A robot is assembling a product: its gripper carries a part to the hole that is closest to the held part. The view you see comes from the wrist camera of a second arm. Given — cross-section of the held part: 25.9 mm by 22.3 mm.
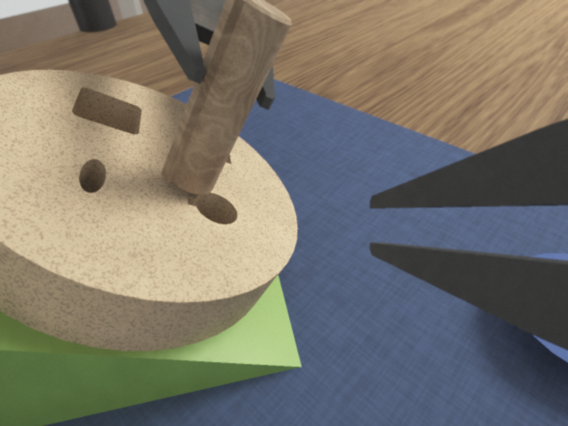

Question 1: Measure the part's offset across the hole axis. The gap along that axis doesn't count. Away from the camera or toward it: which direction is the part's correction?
Toward the camera.
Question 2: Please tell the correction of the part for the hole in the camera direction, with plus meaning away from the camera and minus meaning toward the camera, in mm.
-4.8 mm
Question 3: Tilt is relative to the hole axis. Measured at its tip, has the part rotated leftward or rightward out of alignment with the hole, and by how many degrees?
Rightward, 2°
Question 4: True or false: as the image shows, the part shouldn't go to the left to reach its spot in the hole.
True
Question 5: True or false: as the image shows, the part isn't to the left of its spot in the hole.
False
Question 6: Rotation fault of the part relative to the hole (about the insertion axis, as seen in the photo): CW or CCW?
CCW
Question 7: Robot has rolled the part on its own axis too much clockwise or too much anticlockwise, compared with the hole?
anticlockwise
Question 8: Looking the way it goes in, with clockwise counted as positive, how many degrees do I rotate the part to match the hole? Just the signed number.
+18
